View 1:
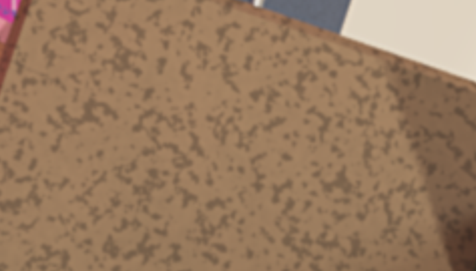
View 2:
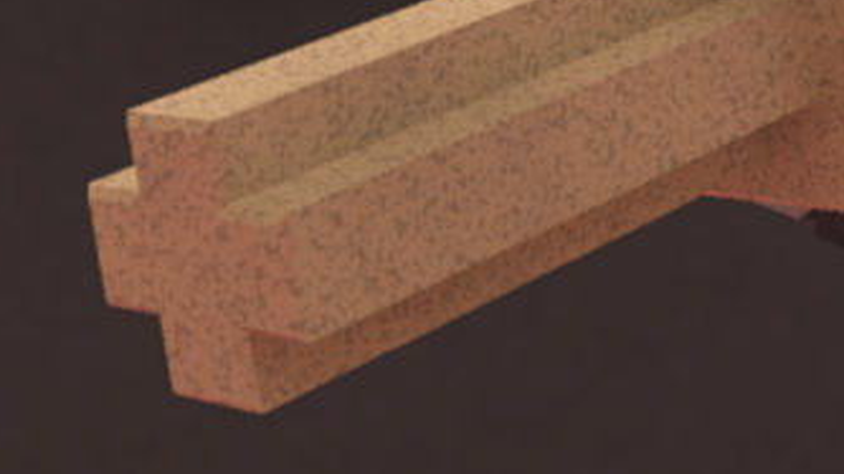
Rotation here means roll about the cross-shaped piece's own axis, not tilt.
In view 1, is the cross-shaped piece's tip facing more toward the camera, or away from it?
Away
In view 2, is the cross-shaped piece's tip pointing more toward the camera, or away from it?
Toward
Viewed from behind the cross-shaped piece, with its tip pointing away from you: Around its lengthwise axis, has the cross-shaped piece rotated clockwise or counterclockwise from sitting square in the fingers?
Clockwise
